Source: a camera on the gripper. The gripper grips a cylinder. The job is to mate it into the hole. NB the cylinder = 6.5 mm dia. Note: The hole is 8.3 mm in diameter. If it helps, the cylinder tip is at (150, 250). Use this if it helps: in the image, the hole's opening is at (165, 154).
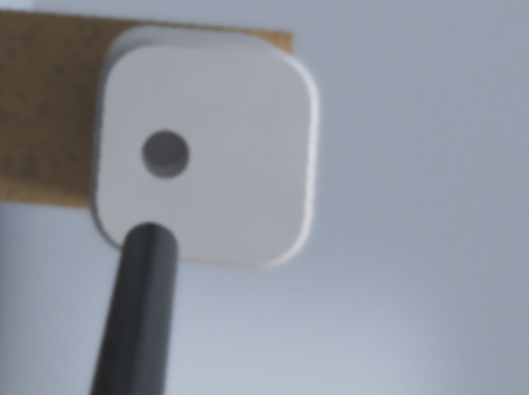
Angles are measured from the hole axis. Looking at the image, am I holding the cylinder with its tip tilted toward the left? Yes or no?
No
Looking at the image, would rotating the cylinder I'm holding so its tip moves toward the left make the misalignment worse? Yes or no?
No
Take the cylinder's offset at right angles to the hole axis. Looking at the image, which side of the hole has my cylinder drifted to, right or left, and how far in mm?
Left, 4 mm
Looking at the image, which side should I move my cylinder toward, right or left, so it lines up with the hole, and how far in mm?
Right, 4 mm
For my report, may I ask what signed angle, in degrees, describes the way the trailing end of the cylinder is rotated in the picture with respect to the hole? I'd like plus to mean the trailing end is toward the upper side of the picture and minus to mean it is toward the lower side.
-9°
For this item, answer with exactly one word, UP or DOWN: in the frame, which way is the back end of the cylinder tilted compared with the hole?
DOWN
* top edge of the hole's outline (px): (165, 130)
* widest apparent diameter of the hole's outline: 49 px
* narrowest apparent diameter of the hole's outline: 48 px
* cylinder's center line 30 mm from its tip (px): (129, 382)
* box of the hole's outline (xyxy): [141, 130, 189, 179]
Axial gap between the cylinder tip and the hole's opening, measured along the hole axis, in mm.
Unclear when looking along the axis: probably 62 to 84 mm. A side view would settle it.
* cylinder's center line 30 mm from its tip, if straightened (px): (158, 331)
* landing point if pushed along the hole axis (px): (141, 154)
